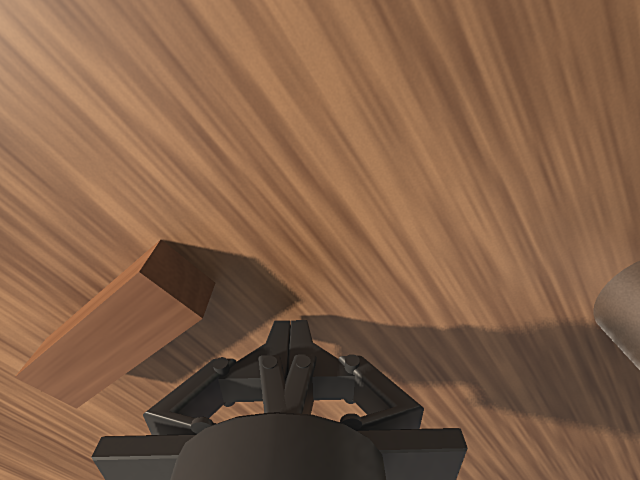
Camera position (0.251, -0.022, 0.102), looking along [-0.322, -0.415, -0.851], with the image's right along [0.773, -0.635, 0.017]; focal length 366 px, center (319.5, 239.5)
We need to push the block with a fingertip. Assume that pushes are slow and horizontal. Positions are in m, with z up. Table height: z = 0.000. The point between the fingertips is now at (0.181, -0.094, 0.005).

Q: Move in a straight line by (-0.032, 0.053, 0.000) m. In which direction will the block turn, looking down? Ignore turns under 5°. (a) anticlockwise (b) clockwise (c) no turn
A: a
